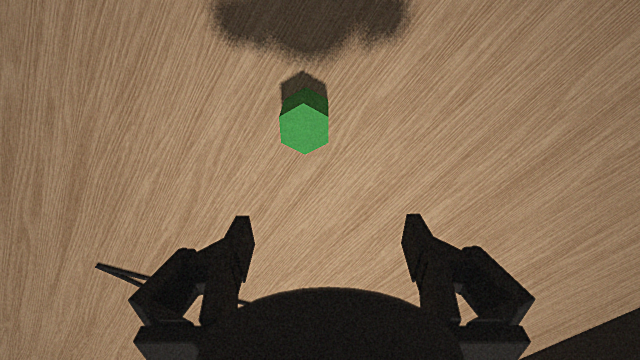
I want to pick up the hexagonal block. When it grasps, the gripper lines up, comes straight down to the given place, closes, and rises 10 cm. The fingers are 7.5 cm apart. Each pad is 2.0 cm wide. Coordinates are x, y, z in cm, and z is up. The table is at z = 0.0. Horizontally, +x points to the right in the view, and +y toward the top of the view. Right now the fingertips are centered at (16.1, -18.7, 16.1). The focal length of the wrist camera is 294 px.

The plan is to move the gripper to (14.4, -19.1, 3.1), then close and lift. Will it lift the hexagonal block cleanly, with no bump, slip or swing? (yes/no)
yes
